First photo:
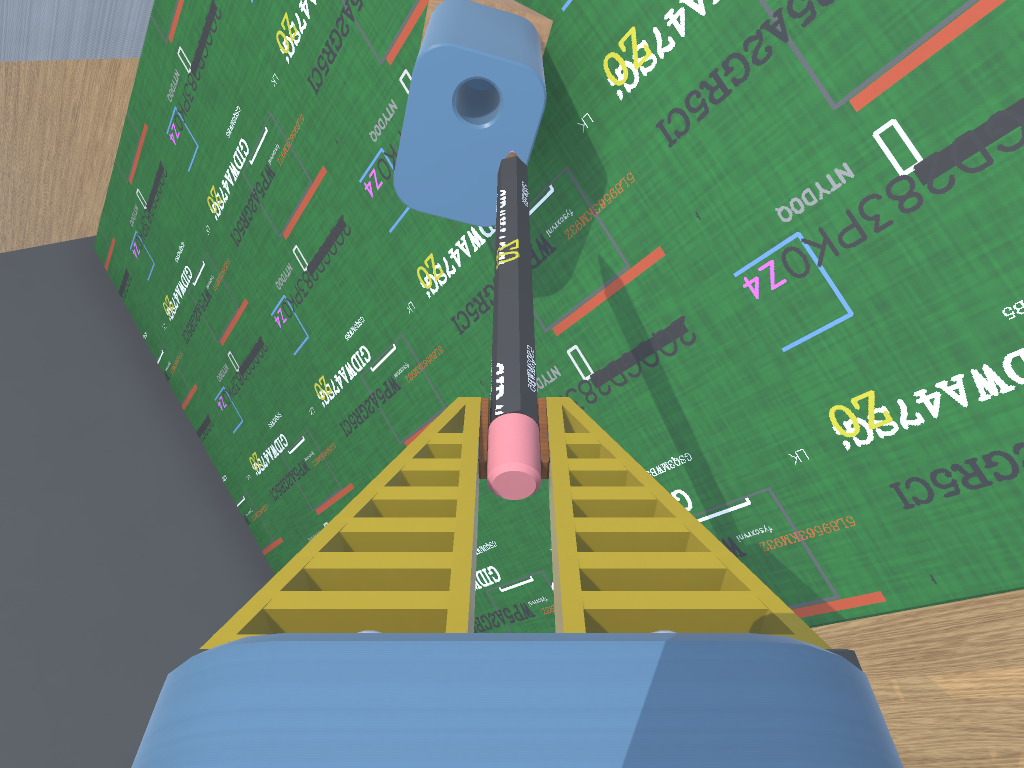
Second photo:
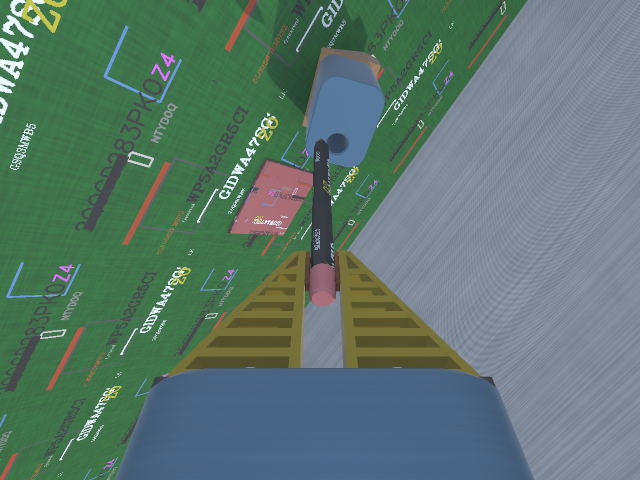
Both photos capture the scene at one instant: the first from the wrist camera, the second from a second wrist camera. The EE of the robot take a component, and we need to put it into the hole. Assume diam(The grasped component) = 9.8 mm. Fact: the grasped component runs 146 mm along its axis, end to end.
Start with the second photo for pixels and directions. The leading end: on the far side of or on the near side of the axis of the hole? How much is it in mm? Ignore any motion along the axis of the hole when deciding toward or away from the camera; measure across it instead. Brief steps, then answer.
The second photo: leading end at (321, 138), hole at (336, 143)
The first photo: leading end at (512, 152), hole at (477, 103)
Let g be the gap along the axis, d the offset away from the second photo's camera, and s the offset to the right in the second photo
s ≈ -11.0 mm
In the second photo it looks -4.7 mm out along the axis: 0.4 g + 0.91 d + 0.05 s = -4.7
In the first photo it looks 13.7 mm out along the axis: 0.32 g - 0.93 d + 0.18 s = 13.7
Solving: g = 15.7 mm, d = -11.5 mm
Answer: 11.5 mm to the near side
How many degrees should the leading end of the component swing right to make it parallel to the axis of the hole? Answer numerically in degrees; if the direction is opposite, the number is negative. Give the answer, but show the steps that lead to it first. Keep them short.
Leading end at (321, 138)
50 mm back along its center line: (321, 173)
If it were straight, that would be at (321, 173)
The difference has a component of 0.1 px right
At about 1.75 px/mm, that's 0.1 / 1.75 = 0.1 mm
Its tail end leans asin(0.1 / 50) = 0° that way
Answer: 0
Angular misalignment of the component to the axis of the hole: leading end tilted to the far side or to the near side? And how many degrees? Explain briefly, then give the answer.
Leading end at (321, 138)
50 mm back along its center line: (321, 173)
If it were straight, that would be at (321, 173)
The difference has a component of 0.6 px to the near side
At about 1.57 px/mm, that's 0.6 / 1.57 = 0.4 mm
Its tail end leans asin(0.4 / 50) = 0° that way
Answer: 0°
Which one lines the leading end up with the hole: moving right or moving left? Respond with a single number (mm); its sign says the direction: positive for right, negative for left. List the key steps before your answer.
Leading end at (321, 138), hole at (336, 143)
Gap along the axis ≈ 15.6 mm
Pushed straight in, it lands at (321, 129)
Its miss has a component of 15.2 px left
Scale that way ≈ 1.38 px/mm
Offset = 15.2 / 1.38 = 11.0 mm
Answer: 11.0
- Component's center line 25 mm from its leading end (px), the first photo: (512, 185)
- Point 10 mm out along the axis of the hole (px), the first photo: (476, 113)
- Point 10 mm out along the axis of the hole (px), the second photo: (337, 149)
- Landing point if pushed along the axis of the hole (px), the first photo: (512, 134)
